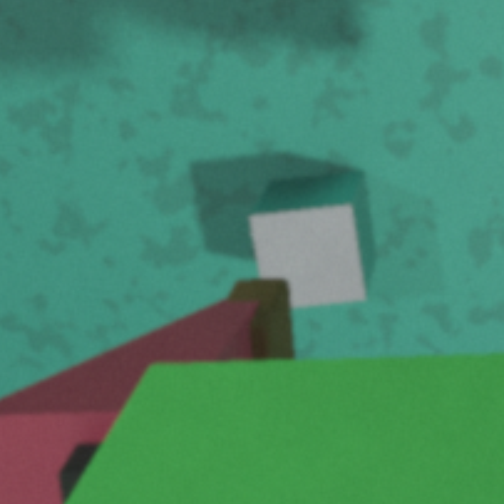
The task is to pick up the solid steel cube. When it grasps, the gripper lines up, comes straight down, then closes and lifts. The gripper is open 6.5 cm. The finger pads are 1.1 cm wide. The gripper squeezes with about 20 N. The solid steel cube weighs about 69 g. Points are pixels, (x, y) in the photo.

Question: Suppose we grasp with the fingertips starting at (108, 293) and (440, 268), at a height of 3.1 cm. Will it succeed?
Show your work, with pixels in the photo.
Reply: Way in: clear.
Between the pads: nothing. They close 1.0 cm short of it.
Answer: No.
